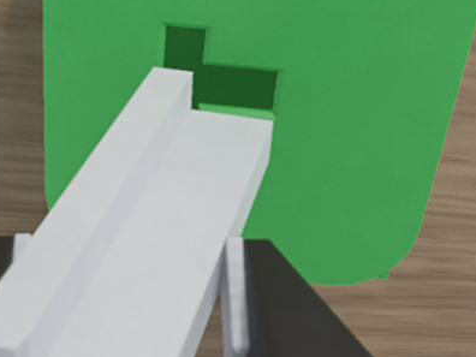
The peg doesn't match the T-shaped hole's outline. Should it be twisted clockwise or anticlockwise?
clockwise
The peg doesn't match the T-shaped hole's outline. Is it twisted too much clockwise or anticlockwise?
anticlockwise
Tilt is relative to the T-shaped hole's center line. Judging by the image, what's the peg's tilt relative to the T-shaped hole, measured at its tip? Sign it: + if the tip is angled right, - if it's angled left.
9°
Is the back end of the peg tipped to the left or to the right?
left
